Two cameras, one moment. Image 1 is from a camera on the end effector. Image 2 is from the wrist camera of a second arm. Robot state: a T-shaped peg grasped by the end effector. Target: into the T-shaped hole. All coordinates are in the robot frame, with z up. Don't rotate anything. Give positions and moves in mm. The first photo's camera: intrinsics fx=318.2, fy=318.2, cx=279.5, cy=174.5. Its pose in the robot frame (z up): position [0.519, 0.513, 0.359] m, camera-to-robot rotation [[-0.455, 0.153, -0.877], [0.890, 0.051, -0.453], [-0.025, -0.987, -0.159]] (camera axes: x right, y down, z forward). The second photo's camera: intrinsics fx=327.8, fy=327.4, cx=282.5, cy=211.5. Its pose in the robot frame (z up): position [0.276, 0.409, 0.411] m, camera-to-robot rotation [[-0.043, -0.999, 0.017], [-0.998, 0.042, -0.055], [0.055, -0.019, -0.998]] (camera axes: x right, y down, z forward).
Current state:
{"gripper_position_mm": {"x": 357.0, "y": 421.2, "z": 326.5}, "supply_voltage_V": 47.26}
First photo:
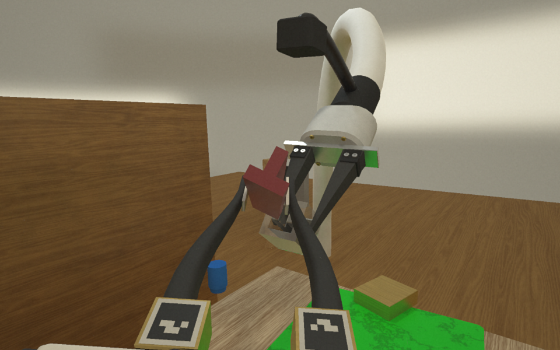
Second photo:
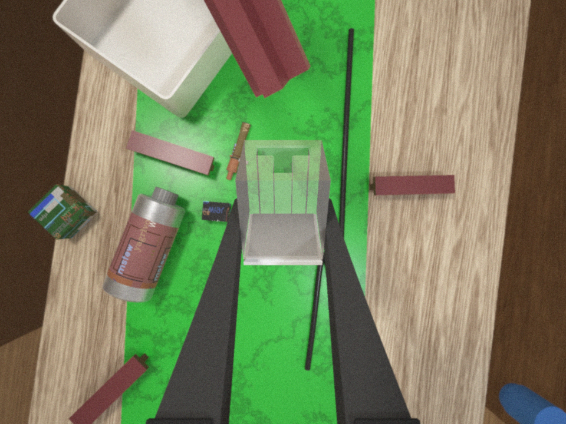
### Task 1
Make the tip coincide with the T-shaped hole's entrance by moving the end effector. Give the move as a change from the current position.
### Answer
{"x": -20.6, "y": -1.3, "z": -18.6}
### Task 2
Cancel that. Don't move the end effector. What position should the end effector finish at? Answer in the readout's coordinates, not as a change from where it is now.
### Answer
{"x": 357.0, "y": 421.2, "z": 326.5}
